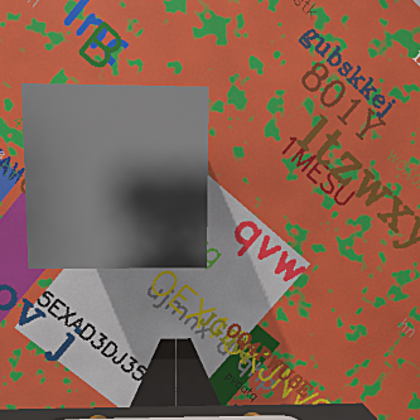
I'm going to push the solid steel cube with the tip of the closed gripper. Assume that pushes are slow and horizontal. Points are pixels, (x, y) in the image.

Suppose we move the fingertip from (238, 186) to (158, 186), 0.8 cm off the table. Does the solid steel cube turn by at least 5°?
No
